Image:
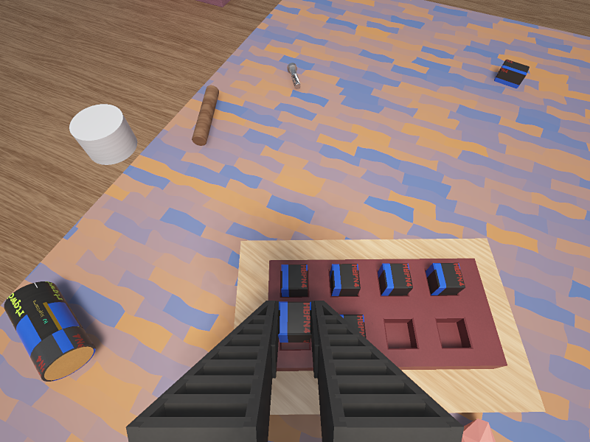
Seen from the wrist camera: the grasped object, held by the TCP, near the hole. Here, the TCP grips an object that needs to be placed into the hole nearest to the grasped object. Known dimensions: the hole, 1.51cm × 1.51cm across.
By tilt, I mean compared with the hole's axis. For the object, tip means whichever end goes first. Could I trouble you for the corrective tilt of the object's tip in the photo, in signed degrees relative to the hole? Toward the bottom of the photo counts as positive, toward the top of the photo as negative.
+2.1°
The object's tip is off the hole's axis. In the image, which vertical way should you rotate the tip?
Down
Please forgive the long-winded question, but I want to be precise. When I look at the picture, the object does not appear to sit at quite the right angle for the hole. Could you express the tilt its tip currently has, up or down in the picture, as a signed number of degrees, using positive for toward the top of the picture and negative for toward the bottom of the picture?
+2.1°
